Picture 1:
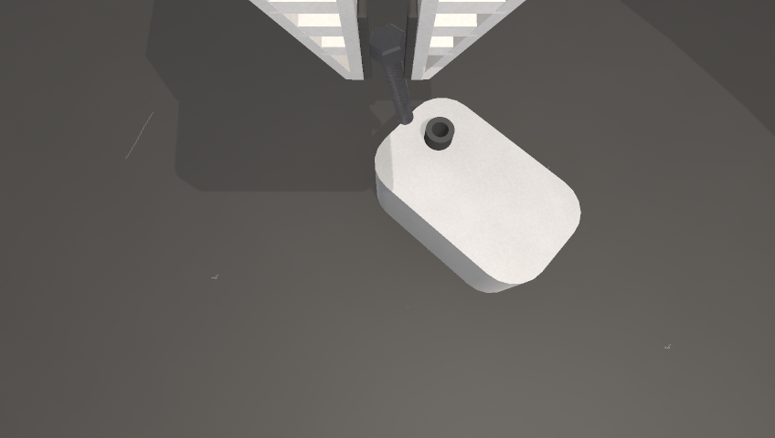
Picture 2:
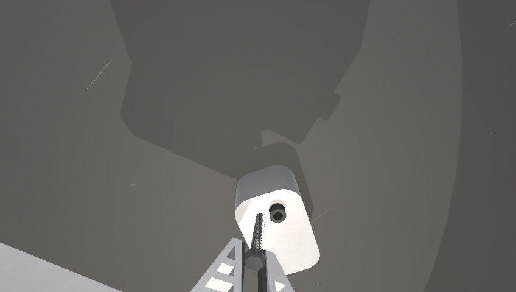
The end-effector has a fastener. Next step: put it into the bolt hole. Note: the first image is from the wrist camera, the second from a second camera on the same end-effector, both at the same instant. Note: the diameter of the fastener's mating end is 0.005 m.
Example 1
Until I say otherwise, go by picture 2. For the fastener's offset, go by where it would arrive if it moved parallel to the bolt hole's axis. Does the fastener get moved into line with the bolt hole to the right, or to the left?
right

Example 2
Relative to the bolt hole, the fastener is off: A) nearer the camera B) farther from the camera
A

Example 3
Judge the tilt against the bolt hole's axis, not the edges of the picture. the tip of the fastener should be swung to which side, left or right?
left

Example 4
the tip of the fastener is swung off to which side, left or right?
right

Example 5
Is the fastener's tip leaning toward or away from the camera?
It's leaning away from the camera.
